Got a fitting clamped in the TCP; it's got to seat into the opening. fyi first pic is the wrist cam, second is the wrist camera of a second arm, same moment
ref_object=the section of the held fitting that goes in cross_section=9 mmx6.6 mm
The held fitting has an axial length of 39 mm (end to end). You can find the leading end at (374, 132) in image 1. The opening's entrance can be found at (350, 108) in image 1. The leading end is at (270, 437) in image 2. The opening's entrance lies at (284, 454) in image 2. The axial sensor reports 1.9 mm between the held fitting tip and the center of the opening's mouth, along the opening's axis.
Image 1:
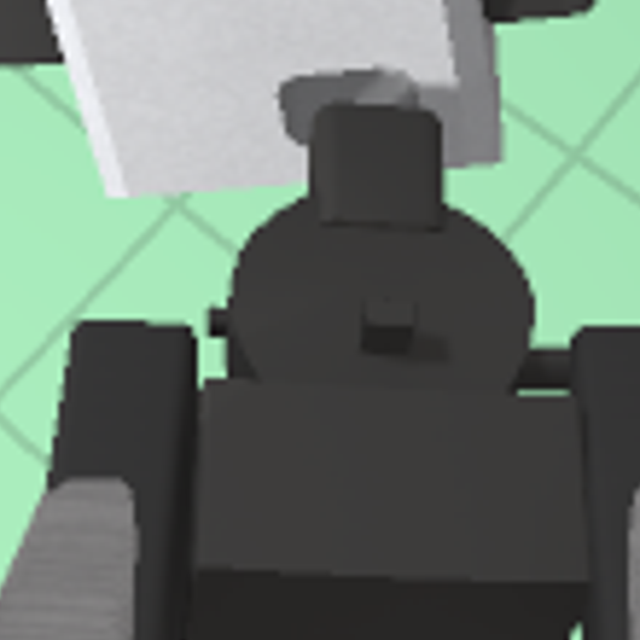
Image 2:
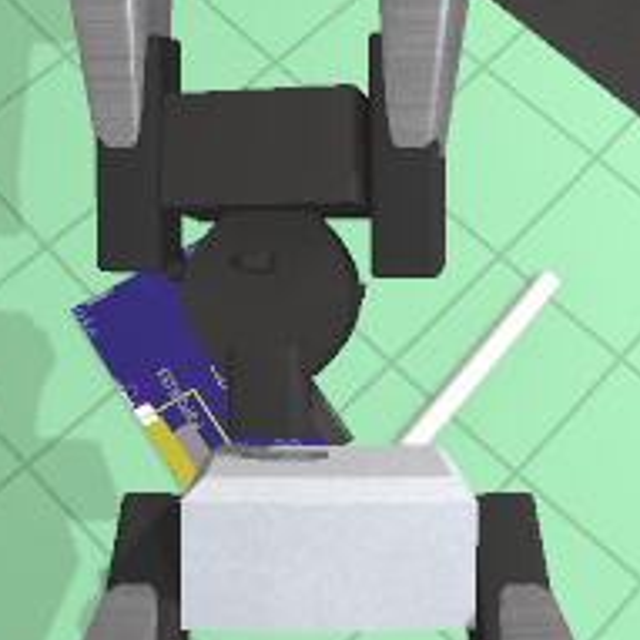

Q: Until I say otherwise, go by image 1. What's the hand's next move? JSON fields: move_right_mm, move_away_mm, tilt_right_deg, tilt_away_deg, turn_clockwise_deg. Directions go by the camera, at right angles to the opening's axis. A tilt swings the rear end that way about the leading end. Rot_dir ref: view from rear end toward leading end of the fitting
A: {"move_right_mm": -1.7, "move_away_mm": -0.5, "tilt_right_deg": -1, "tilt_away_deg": -7, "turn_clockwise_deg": -15}
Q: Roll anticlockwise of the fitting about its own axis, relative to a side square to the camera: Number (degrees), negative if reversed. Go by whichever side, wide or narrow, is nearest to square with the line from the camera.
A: -7
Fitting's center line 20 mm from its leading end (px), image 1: (377, 369)
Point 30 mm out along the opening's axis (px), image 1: (346, 442)
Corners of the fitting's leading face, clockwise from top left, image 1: (318, 100), (441, 108), (429, 163), (309, 155)
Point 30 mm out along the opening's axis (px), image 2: (284, 193)
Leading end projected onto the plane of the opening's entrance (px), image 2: (270, 453)
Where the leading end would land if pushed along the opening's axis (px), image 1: (374, 114)
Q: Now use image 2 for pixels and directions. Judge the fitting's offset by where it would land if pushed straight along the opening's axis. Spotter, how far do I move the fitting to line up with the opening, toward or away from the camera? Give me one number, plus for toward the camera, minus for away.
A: +1 mm
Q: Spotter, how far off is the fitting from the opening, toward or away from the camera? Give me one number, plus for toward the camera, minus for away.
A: -1 mm
